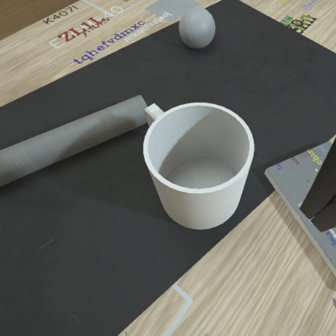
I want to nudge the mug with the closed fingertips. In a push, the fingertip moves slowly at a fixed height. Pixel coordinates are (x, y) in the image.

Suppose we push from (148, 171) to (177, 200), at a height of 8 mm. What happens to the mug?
It slides, and turns counterclockwise by about 40° (seen from above).
